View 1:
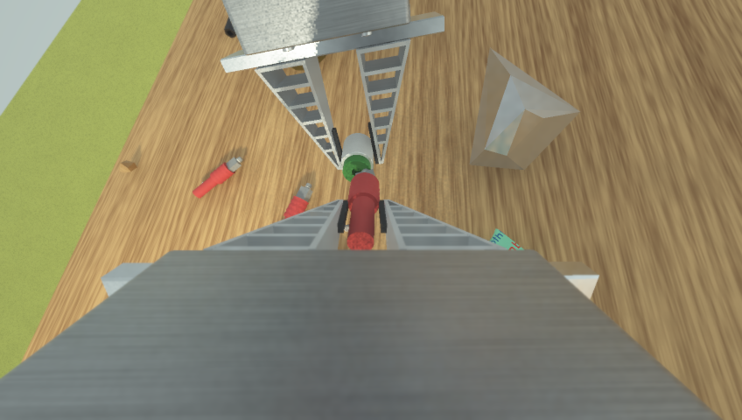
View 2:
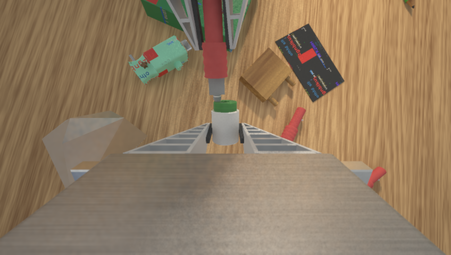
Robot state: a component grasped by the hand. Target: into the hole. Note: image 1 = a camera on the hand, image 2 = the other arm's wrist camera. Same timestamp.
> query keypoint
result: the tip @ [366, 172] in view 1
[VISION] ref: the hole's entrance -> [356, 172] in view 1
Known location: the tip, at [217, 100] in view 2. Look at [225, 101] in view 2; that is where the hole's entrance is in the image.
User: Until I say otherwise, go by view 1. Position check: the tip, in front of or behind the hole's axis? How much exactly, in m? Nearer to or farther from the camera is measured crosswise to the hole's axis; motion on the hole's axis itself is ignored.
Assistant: In front, 0.0010 m

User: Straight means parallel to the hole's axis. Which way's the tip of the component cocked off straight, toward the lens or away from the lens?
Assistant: Away

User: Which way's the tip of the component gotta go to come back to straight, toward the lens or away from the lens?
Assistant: Toward

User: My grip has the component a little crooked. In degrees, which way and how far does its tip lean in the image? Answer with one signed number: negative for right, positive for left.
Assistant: -2°

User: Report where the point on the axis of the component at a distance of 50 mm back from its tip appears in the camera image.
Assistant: [361, 227]

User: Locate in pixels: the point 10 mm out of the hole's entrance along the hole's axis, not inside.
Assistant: [356, 184]

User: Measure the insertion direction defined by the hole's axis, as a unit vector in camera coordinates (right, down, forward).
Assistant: [-0.02, -0.69, 0.73]

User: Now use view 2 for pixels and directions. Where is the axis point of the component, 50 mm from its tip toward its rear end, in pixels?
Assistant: [212, 7]

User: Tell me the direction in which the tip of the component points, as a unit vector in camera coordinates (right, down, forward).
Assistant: [0.02, 0.88, 0.47]

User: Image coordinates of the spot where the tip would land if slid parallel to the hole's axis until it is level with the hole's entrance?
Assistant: [217, 101]

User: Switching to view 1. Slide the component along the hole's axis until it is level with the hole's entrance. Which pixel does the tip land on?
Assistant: [366, 171]
